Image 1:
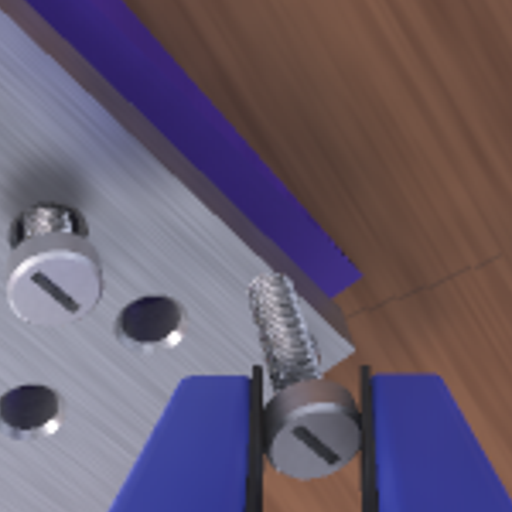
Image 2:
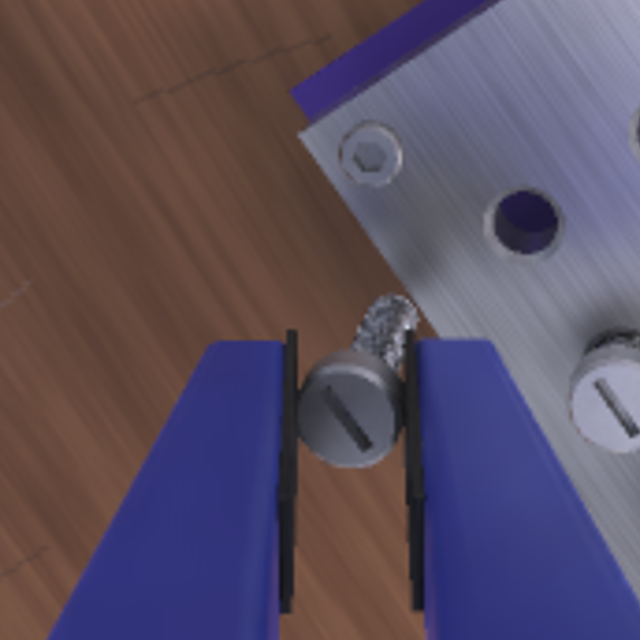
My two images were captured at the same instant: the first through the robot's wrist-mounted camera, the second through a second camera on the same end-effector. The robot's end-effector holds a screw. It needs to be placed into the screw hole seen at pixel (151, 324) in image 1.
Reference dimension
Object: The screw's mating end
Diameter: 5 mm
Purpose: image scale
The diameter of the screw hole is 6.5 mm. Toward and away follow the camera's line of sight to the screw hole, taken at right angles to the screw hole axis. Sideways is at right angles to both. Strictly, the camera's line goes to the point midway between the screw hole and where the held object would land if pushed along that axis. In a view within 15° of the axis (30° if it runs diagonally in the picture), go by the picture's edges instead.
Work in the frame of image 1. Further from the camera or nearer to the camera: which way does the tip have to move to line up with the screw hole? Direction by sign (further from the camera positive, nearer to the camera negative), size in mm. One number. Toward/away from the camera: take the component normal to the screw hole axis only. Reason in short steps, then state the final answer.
Image 1: tip at (269, 289), screw hole at (151, 324)
Image 2: tip at (393, 317), screw hole at (524, 225)
Let g be the gap along the axis, d the offset away from image 1's camera, and s the offset to the right in image 1
s ≈ 13.0 mm
In image 1 it looks -0.9 mm out along the axis: 0.65 g + 0.76 d - 0.04 s = -0.9
In image 2 it looks 12.5 mm out along the axis: 0.34 g - 0.85 d + 0.4 s = 12.5
Solving: g = 6.4 mm, d = -6.0 mm
Final answer: 6.0
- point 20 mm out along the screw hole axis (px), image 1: (178, 455)
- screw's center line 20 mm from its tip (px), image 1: (309, 422)
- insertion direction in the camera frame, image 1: [-0.22, -0.50, 0.83]
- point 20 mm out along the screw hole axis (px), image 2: (499, 300)
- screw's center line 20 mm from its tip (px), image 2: (353, 404)
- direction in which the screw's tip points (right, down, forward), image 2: [0.18, -0.19, 0.96]
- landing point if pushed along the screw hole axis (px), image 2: (405, 293)
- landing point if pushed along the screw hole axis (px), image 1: (258, 252)
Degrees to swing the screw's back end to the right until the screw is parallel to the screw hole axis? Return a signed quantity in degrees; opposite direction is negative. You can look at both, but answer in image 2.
0
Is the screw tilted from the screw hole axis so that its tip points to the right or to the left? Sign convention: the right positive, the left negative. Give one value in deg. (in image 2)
0
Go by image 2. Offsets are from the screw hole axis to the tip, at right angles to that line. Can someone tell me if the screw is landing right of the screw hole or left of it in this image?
It's landing left of it.
